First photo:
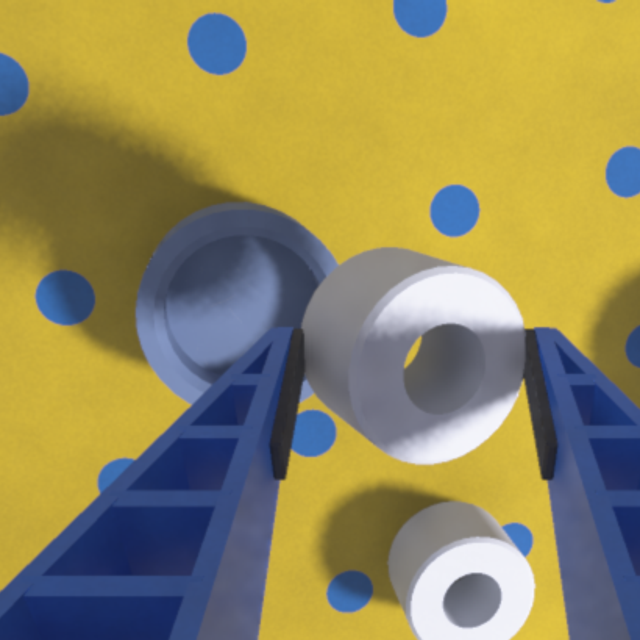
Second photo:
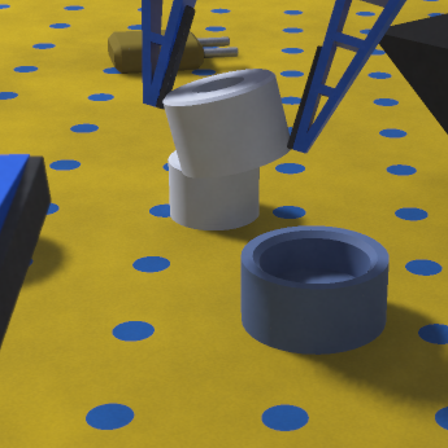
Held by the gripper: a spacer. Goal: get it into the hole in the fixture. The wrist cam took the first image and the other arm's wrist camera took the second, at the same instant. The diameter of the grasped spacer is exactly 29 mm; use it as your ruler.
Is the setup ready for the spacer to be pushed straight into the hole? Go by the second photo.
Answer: No. Swing the spacer's back end 14° to the right and 5° nearer to the camera, pivoting on its leading end. Shift the spacer 20.4 mm to the right and 3.4 mm nearer to the camera. Then push it straight in.
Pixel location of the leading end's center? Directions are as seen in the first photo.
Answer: (385, 337)
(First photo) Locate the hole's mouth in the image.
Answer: (246, 317)
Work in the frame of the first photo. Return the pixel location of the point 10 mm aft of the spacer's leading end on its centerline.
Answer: (413, 352)
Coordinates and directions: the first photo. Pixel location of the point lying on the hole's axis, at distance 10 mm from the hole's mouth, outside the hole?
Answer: (249, 328)
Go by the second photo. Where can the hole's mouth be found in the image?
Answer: (315, 255)
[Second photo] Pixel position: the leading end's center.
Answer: (237, 158)
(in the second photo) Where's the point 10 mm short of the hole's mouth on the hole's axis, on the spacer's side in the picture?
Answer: (315, 220)
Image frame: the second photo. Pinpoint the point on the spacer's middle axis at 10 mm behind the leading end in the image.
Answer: (227, 121)
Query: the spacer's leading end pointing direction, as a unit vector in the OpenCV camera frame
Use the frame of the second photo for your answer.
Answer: [0.21, 0.92, 0.32]
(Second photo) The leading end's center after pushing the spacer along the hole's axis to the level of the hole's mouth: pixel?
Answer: (237, 249)
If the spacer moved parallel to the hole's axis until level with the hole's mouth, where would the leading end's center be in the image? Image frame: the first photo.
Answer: (357, 307)
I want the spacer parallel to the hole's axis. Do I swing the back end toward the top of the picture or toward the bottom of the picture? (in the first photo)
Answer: Up
